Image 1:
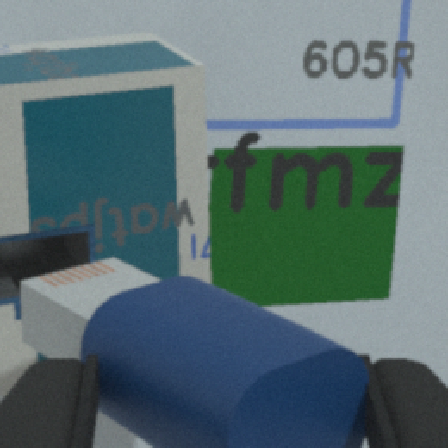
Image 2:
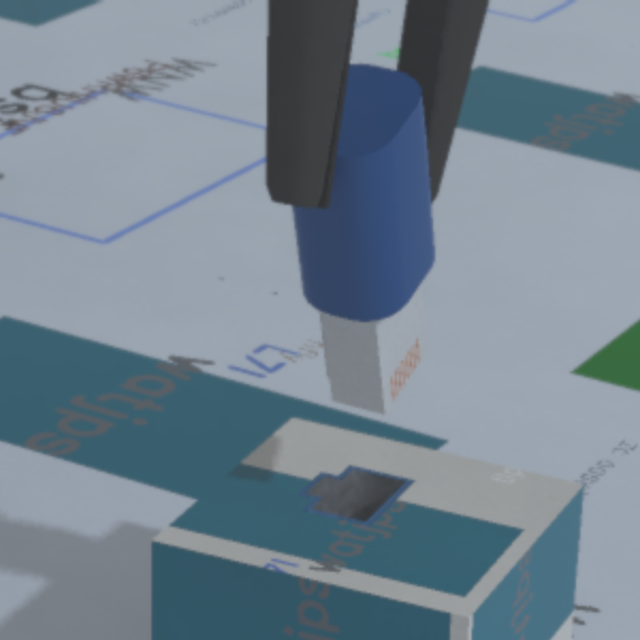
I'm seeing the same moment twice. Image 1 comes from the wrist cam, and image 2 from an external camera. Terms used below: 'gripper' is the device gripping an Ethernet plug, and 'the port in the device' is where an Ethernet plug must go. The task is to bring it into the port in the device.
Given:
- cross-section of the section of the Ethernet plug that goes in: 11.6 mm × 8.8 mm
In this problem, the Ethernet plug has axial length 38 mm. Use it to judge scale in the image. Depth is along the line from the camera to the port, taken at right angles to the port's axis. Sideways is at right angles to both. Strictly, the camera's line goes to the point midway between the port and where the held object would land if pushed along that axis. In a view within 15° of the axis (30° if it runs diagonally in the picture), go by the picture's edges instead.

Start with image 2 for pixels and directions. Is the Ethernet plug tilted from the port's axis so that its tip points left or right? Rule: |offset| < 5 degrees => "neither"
Right
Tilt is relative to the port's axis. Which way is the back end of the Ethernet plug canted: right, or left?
It's canted left.
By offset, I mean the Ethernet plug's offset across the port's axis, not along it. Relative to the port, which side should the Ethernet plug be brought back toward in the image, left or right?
Left
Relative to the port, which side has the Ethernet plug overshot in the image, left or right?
Right
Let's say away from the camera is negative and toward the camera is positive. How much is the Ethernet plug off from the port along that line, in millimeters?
+0.8 mm
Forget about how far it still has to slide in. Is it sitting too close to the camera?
Yes
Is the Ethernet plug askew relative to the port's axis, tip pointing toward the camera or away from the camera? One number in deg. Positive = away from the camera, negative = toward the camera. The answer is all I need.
18
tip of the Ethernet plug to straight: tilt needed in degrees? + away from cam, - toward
-18°
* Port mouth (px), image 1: [40, 265]
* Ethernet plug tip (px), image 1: [67, 298]
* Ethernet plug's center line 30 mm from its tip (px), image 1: [244, 395]
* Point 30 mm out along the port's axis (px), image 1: [100, 373]
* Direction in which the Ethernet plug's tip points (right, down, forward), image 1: [-0.60, -0.12, 0.79]
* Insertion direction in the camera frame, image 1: [-0.31, -0.17, 0.94]
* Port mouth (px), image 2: [359, 495]
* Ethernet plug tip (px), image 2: [380, 377]
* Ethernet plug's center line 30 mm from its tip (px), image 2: [359, 167]
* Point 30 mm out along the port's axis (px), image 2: [368, 256]
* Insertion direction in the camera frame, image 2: [-0.09, 0.87, 0.49]
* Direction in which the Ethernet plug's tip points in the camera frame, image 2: [0.00, 0.68, 0.74]
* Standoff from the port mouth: 15.6 mm
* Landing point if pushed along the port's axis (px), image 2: [375, 499]
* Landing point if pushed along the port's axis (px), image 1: [39, 249]
